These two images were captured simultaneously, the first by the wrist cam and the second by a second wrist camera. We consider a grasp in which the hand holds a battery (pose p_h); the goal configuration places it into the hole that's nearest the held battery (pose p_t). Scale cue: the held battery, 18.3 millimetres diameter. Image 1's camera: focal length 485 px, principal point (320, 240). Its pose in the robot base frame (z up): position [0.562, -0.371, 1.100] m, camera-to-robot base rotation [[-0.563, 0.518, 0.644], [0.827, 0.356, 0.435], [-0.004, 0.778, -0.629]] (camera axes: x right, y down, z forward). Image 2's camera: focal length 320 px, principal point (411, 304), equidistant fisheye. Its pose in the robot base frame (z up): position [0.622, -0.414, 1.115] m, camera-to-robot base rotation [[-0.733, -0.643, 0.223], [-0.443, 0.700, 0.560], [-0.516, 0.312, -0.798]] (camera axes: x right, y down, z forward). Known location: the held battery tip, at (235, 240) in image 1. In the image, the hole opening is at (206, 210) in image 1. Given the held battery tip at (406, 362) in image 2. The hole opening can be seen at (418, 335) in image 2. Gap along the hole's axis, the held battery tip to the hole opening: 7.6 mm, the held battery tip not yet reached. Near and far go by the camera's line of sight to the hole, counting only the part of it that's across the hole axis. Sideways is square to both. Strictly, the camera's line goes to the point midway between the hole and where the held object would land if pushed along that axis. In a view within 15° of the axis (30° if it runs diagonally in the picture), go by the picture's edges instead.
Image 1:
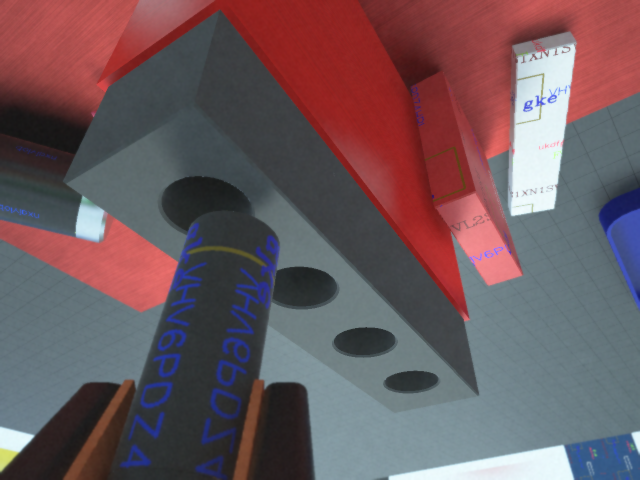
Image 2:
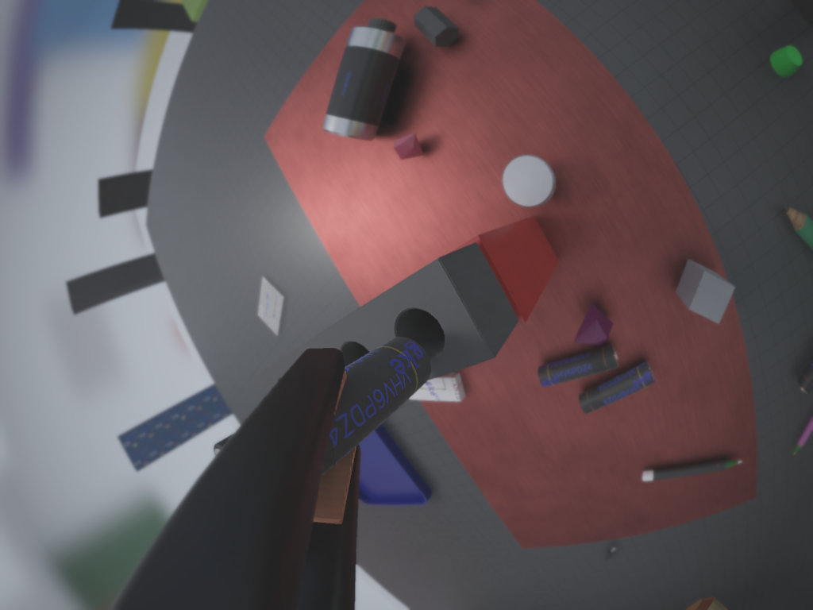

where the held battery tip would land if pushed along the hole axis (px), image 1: (239, 212)
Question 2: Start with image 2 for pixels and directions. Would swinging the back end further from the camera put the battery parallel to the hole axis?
yes
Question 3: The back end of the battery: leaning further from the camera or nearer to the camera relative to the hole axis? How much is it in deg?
nearer, 4°
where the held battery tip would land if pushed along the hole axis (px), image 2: (418, 352)
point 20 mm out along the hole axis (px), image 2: (384, 362)
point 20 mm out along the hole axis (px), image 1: (190, 291)
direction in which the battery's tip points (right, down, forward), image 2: [0.50, -0.25, 0.83]
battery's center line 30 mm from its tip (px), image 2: (347, 407)
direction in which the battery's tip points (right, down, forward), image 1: [0.07, -0.76, 0.64]
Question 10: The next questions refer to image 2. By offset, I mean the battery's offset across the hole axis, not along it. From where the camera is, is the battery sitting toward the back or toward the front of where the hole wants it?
back
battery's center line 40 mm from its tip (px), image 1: (184, 448)
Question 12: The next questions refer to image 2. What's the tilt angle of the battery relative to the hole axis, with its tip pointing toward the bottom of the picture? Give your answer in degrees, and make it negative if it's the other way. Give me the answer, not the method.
2
